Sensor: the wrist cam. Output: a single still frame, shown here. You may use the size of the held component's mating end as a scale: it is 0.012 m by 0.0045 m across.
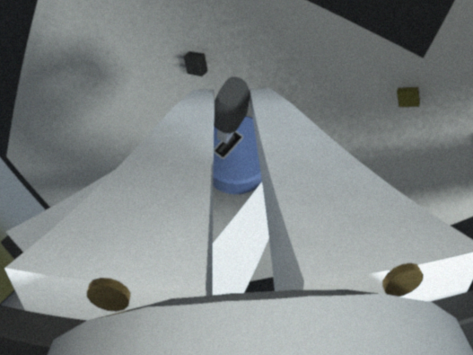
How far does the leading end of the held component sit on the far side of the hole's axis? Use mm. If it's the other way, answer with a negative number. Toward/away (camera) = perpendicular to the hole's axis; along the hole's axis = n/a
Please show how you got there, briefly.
Tip at [229, 129], hole at [228, 143]
Gap along the axis ≈ 11.4 mm
Pushed straight in, it lands at [229, 141]
Its miss has a component of 2.8 px farther from the camera
Scale that way ≈ 2.13 px/mm
Offset = 2.8 / 2.13 = 1.3 mm
Answer: 1.3
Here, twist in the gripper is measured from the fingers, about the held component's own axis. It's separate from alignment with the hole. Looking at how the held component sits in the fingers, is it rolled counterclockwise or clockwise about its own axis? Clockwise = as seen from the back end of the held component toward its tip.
Clockwise
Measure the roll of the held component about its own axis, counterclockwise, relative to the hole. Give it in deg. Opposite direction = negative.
10
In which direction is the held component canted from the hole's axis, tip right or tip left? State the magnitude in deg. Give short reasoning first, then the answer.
Tip at [229, 129]
30 mm back along its center line: [232, 93]
If it were straight, that would be at [228, 90]
The difference has a component of 3.9 px right
At about 2.96 px/mm, that's 3.9 / 2.96 = 1.3 mm
Its back end leans asin(1.3 / 30) = 2° that way, so its tip points left
Answer: Left, 2°
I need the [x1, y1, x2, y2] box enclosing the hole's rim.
[214, 130, 242, 158]
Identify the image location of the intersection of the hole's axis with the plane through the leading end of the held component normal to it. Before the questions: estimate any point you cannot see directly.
[227, 132]
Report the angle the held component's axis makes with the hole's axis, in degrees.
3°
